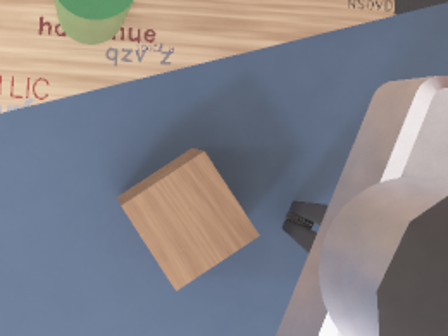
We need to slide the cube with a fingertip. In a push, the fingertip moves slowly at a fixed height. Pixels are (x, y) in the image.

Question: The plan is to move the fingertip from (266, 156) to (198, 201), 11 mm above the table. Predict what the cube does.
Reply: It slides along with almost no turn.
